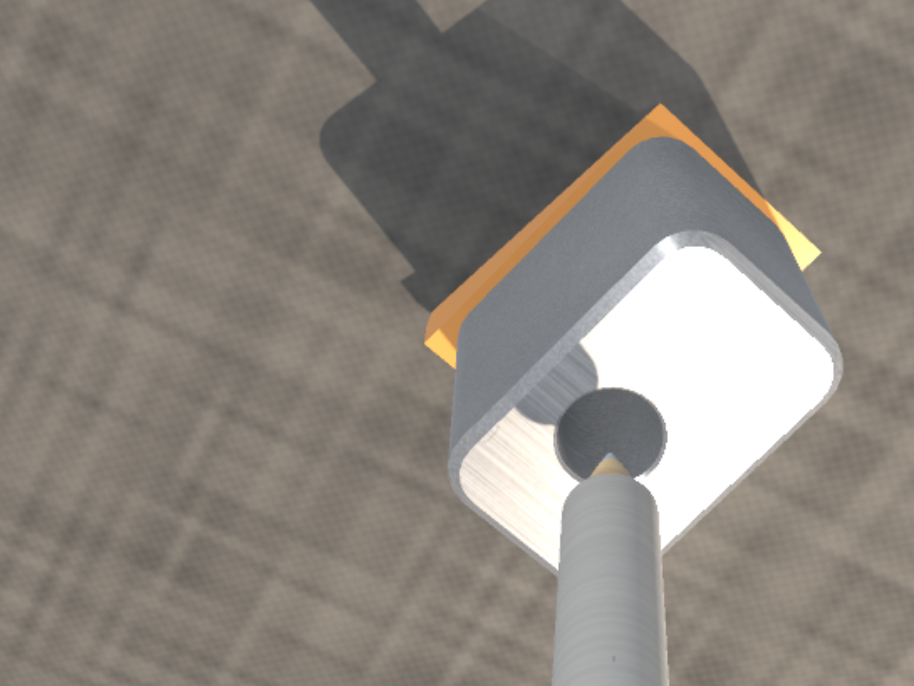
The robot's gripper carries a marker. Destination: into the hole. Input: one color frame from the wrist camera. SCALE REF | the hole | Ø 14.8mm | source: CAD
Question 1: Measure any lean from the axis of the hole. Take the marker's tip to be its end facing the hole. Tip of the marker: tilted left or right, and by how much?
Right by 4°

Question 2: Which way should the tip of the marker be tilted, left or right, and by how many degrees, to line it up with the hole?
Left, 4 degrees

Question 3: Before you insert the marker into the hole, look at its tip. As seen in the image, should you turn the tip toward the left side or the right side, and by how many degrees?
The left side, 4 degrees

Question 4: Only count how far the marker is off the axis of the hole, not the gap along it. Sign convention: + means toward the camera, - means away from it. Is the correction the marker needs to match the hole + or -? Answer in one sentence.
The correction is +.

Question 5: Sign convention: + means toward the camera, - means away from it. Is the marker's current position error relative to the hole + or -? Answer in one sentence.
The error is -.
